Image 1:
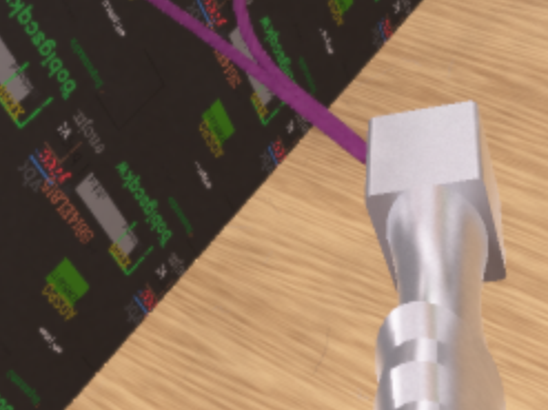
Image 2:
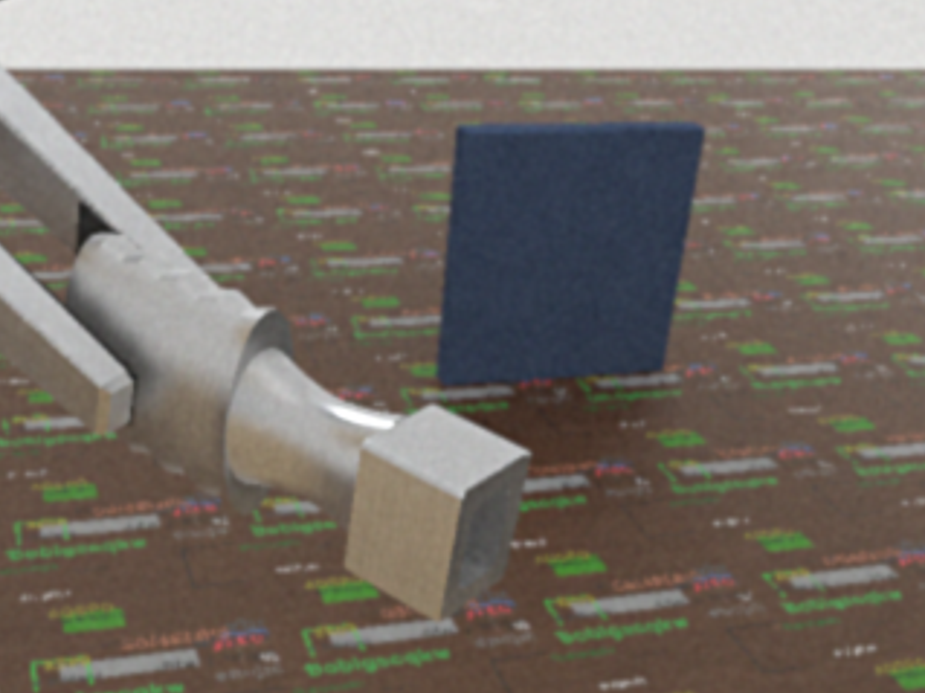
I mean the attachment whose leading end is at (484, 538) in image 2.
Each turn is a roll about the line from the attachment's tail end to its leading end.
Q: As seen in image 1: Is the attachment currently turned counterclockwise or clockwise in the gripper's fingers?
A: counterclockwise
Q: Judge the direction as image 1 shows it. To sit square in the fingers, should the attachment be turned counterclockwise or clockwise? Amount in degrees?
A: clockwise, 12 degrees
